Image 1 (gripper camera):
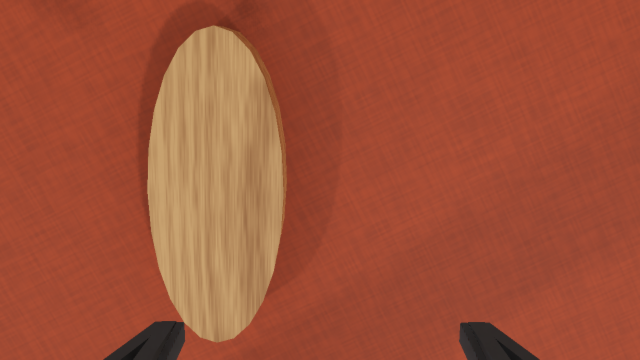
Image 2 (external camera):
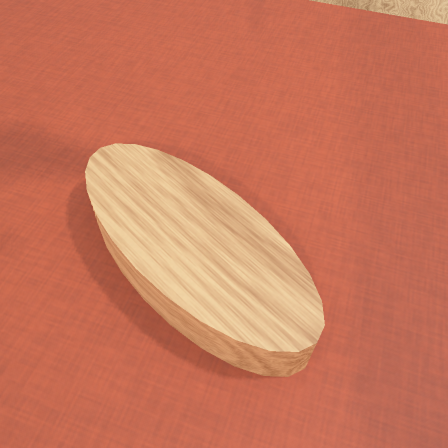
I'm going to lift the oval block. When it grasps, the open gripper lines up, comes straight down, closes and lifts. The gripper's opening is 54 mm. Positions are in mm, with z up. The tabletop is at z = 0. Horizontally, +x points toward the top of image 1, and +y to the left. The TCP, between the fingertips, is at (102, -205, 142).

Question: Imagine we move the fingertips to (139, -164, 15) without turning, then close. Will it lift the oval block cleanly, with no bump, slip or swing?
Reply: Yes
